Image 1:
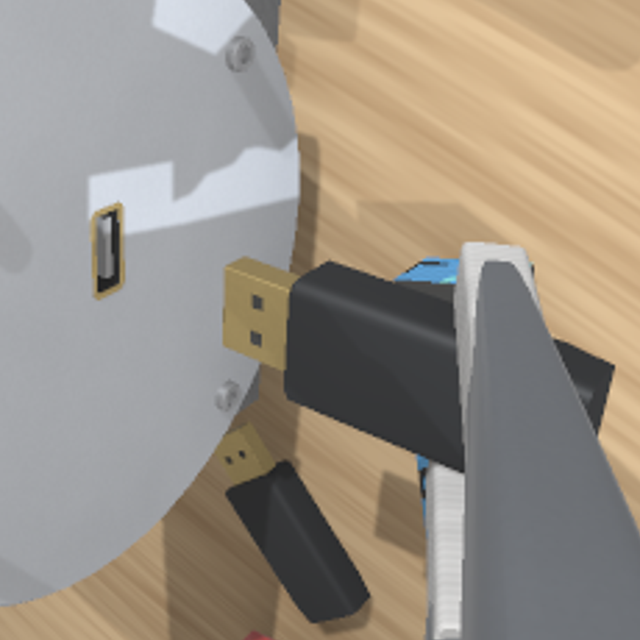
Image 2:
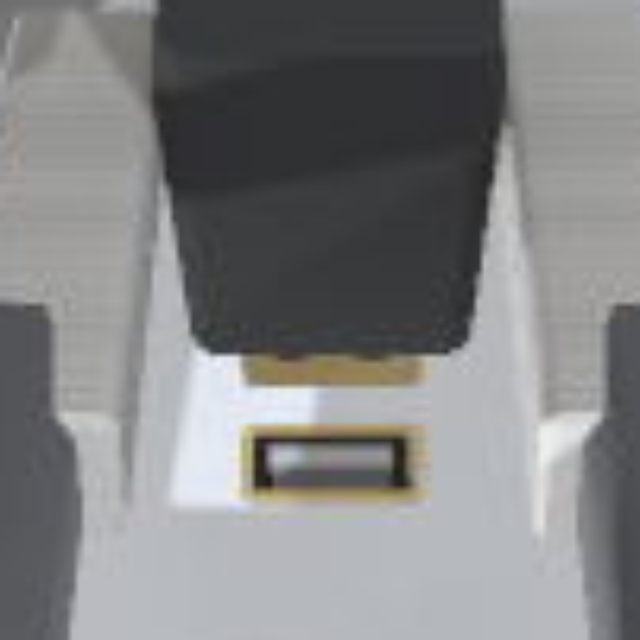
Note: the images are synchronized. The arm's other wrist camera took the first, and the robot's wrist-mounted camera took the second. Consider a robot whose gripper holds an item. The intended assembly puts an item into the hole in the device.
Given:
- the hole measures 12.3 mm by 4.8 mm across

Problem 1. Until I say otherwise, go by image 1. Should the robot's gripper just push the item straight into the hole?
Yes. It's lined up and straight, so push it straight in.
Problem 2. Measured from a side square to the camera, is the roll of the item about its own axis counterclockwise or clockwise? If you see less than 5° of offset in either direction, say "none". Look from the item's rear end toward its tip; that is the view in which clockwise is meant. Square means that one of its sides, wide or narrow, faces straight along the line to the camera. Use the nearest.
counterclockwise
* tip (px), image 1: (232,301)
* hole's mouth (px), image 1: (108,251)
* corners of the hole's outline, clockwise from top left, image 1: (95,217), (118,207), (120,283), (97,294)
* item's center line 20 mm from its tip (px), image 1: (359,350)
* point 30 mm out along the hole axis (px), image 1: (271,315)
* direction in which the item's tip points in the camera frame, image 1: [-0.86, -0.31, 0.41]
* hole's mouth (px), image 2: (331,463)
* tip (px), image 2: (331,355)
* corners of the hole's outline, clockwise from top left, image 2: (253,434), (409,434), (410,492), (252,492)
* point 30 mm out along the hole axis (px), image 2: (331,320)
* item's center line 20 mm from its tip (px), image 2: (330,237)
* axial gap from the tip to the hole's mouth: 23.6 mm
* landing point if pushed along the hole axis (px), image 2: (331,464)
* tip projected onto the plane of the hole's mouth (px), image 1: (107,251)
